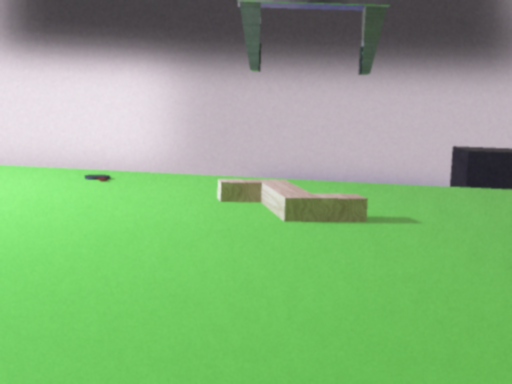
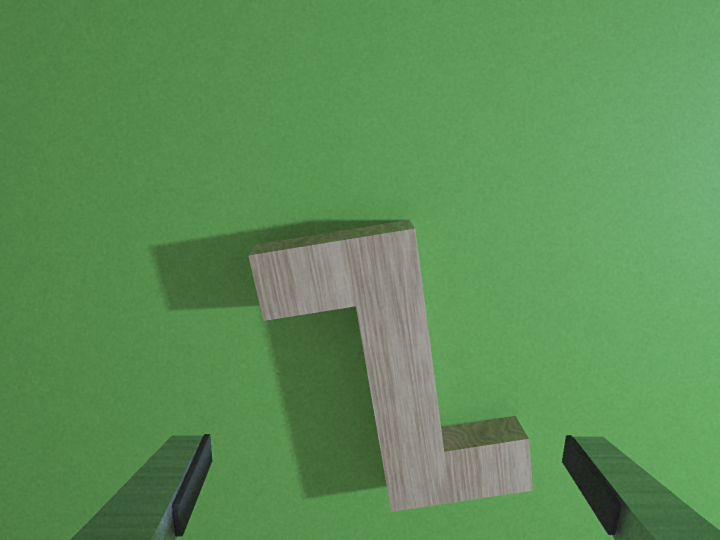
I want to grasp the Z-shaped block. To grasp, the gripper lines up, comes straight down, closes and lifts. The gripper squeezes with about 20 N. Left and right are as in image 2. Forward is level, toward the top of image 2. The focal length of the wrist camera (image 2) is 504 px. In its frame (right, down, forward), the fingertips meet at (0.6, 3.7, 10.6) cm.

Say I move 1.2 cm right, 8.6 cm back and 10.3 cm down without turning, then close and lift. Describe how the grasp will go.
A finger hits the Z-shaped block on the way in.

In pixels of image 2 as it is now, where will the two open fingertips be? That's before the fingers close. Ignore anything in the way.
(311, 470) and (473, 470)
